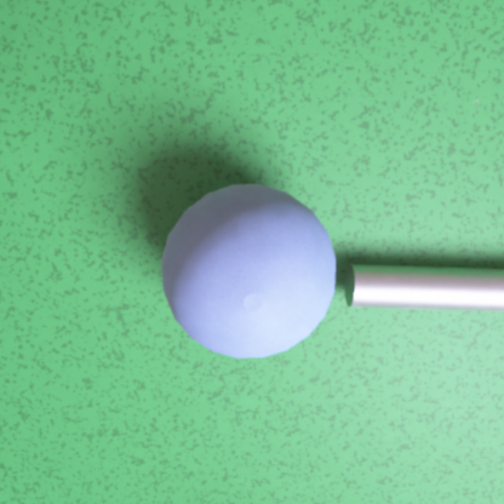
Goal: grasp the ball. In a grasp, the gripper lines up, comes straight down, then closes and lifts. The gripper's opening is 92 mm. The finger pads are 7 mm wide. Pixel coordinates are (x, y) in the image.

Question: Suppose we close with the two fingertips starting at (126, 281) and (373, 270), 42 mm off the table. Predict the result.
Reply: It's held firmly, and lifts cleanly.
